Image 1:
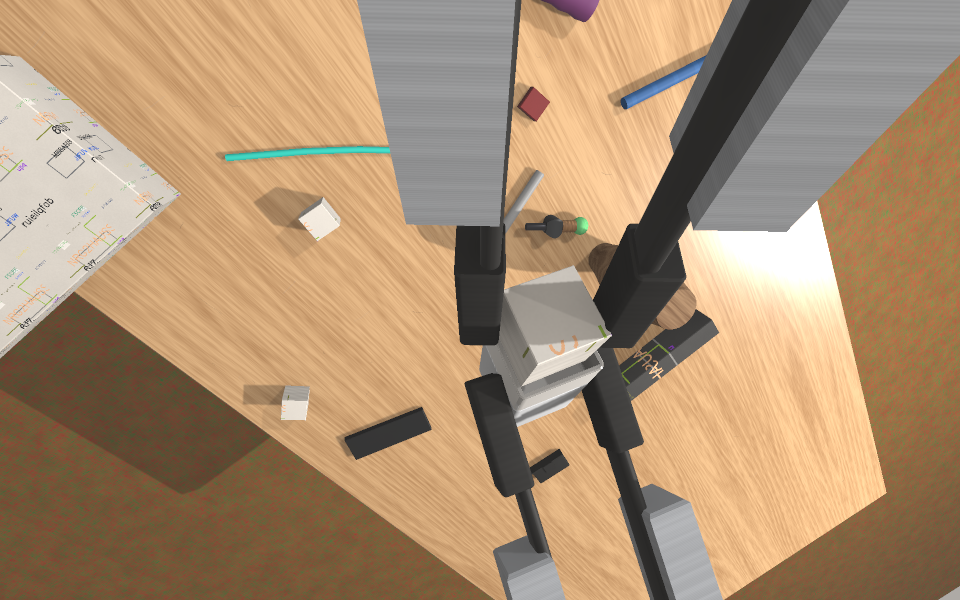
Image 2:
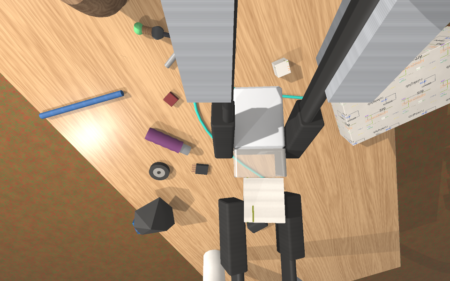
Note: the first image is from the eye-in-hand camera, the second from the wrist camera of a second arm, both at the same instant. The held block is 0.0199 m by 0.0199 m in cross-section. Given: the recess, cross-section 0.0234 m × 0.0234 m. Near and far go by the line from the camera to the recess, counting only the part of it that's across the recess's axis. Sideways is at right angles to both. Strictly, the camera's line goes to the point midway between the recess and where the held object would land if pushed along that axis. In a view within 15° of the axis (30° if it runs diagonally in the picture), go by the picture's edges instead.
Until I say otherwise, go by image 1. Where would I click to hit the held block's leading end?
[537, 341]
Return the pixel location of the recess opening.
[544, 341]
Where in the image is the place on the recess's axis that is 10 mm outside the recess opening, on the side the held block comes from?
[550, 327]
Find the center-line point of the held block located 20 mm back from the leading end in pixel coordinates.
[554, 315]
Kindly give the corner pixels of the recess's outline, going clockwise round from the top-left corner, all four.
[490, 319], [562, 294], [600, 364], [523, 394]
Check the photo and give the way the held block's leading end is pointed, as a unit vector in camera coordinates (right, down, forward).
[-0.10, 0.40, 0.91]
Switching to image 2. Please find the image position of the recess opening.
[257, 176]
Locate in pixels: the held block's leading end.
[261, 178]
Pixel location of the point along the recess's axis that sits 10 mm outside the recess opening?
[258, 195]
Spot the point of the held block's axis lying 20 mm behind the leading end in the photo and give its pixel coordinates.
[262, 216]
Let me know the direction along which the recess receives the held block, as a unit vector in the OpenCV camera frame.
[-0.02, -0.99, 0.14]
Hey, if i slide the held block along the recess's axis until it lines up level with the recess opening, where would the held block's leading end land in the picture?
[261, 176]
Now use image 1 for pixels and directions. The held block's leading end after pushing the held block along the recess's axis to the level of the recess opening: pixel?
[537, 342]
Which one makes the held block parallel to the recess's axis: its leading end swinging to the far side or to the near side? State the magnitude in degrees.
near side, 1°
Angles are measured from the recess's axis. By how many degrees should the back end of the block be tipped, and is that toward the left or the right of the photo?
3°, toward the left.
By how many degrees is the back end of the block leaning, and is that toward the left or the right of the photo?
3°, toward the right.
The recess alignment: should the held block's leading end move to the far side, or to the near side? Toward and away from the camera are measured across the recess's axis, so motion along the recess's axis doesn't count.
far side
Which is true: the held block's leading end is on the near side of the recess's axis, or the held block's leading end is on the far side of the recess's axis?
near side
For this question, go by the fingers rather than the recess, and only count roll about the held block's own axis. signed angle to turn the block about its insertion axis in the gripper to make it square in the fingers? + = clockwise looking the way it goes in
+24°
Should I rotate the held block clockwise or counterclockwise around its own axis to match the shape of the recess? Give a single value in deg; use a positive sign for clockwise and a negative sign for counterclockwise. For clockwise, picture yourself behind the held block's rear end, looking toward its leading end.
1
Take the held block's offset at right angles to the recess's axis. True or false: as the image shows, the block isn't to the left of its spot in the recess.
False
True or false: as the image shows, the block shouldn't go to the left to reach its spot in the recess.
True
